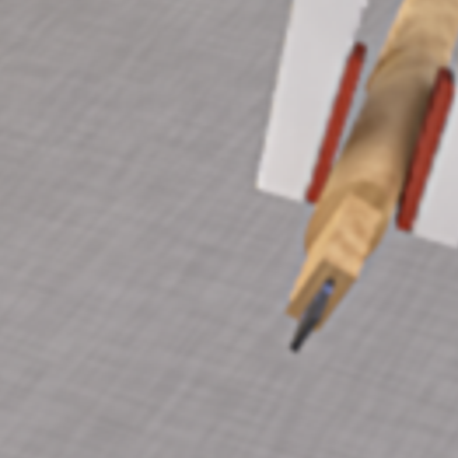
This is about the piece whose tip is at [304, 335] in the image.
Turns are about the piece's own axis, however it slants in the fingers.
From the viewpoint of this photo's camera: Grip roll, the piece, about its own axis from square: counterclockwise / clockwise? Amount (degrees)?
15 degrees clockwise

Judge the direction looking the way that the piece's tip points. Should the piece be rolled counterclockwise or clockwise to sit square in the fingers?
clockwise
